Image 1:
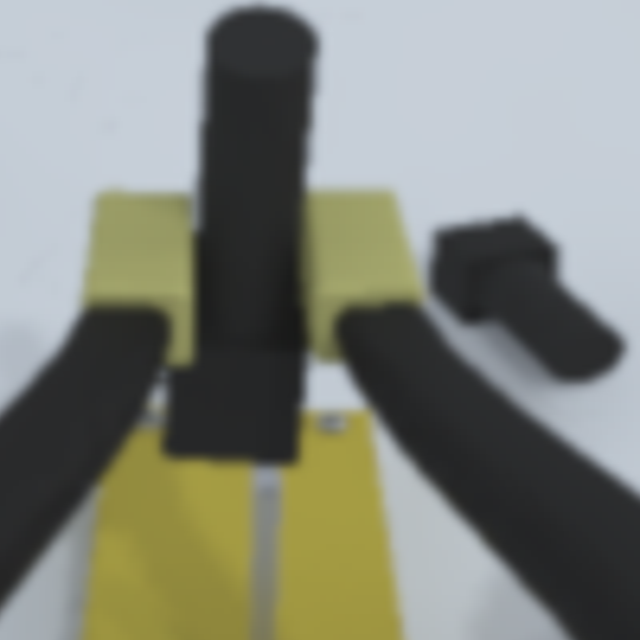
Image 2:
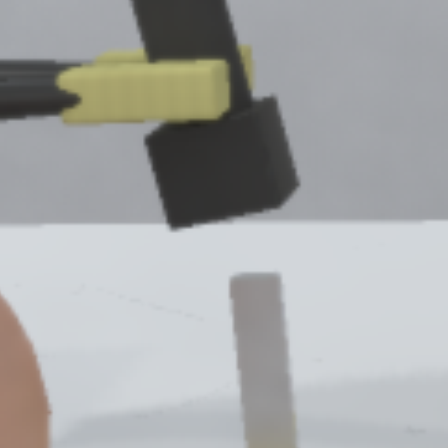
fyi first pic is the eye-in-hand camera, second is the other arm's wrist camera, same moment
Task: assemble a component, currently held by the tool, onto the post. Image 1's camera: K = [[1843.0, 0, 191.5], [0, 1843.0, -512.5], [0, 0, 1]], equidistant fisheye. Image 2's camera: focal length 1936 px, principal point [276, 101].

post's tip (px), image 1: [267, 470]
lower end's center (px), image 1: [234, 407]
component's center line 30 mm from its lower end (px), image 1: [255, 133]
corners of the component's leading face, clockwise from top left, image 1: [175, 348], [302, 358], [298, 470], [159, 460]
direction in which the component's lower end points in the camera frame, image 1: [-0.05, 0.98, 0.19]
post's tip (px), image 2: [254, 273]
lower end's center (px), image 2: [235, 208]
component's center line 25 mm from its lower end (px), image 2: [187, 34]
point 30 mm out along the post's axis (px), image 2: [232, 56]
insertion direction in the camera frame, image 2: [0.10, 0.99, 0.14]
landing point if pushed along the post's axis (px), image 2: [241, 268]
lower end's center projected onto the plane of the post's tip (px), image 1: [232, 484]

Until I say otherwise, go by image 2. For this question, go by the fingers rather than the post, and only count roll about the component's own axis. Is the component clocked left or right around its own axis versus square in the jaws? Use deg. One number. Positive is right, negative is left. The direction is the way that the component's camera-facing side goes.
-4.2

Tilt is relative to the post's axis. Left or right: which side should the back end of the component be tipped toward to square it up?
Right

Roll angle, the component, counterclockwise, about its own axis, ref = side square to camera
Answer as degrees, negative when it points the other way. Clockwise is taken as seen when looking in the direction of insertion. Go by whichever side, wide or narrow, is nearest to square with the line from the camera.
-17.9

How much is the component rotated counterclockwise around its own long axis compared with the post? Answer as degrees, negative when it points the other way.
-3.0

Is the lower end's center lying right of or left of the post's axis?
left

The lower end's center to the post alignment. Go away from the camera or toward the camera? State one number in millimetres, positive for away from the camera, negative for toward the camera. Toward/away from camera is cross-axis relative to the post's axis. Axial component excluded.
-3.8

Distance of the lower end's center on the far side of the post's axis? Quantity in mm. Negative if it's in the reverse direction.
+3.8

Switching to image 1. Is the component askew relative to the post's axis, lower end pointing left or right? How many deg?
left, 2.5°

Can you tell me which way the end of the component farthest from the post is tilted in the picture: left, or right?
Right
